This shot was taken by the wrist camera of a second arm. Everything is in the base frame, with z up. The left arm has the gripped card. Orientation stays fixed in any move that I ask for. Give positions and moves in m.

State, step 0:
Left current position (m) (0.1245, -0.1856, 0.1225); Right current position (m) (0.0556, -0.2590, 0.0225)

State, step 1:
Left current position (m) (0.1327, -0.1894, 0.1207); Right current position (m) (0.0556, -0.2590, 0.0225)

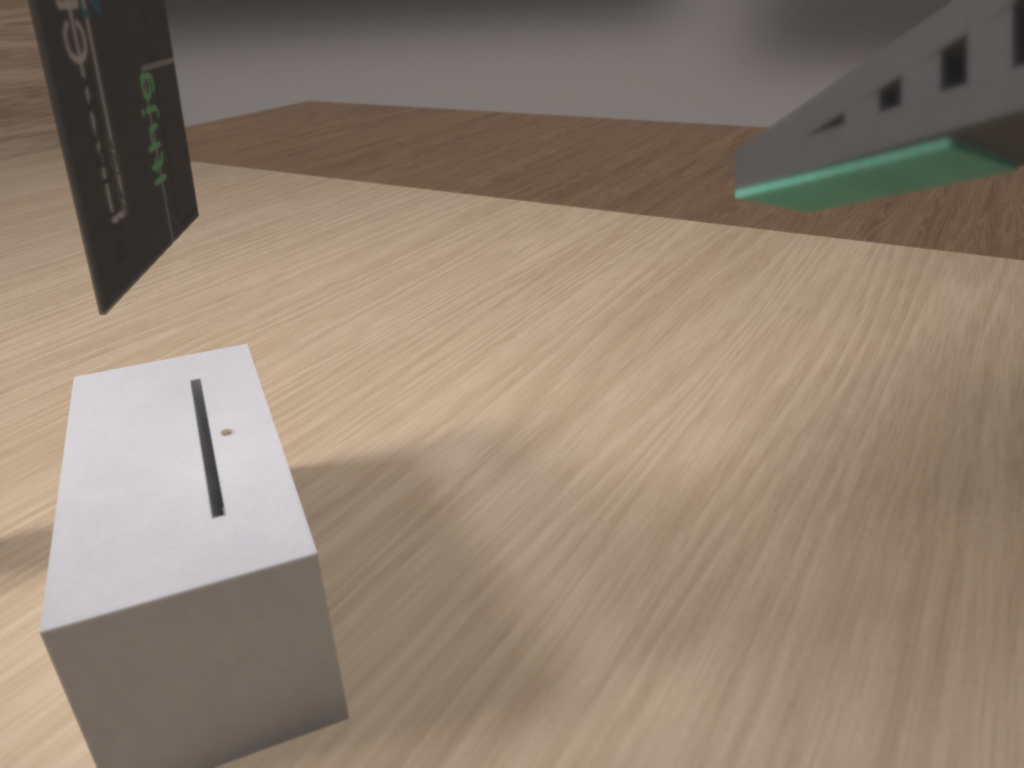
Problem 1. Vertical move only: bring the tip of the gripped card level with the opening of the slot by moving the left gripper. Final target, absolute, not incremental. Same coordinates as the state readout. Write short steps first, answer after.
Now at (0.1327, -0.1894, 0.1207)
Move by (0.0000, 0.0000, -0.0371)
x: 0.1327 + 0.0000 = 0.1327
y: -0.1894 + 0.0000 = -0.1894
z: 0.1207 - 0.0371 = 0.0836
So: (0.1327, -0.1894, 0.0836)
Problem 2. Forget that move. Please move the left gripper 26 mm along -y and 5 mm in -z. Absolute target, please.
(0.1327, -0.2154, 0.1157)
